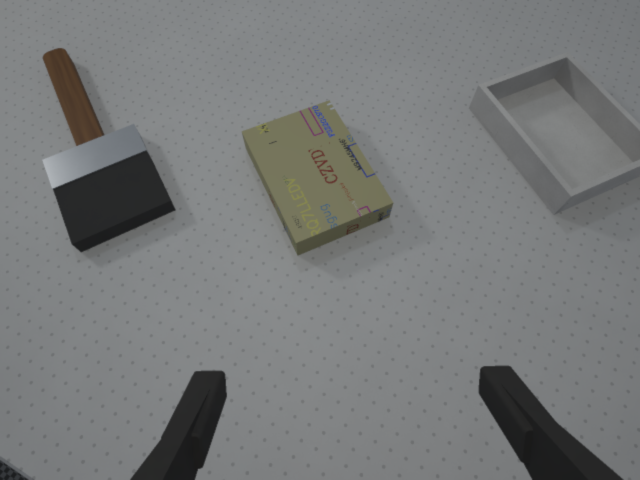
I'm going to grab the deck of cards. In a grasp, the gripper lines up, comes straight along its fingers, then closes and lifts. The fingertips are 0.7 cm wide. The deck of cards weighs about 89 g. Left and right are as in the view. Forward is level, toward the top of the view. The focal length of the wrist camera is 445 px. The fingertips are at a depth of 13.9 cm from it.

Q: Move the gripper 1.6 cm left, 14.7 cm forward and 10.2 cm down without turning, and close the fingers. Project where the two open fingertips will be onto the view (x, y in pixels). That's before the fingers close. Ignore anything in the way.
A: (252, 178) and (371, 176)

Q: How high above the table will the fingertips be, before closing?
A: 0.7 cm

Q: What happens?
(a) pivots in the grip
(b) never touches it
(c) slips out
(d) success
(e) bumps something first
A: e

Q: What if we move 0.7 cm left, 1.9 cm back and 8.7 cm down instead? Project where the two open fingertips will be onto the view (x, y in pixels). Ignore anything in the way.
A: (243, 453) and (411, 450)

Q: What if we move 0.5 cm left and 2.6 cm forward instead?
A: (218, 304) and (450, 300)

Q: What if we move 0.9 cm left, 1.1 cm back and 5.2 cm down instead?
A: (226, 432) and (420, 429)

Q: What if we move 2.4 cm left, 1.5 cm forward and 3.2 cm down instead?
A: (184, 356) and (385, 352)

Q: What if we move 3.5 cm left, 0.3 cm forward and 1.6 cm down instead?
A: (136, 381) and (362, 377)

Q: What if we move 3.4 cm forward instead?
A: (235, 282) and (463, 278)
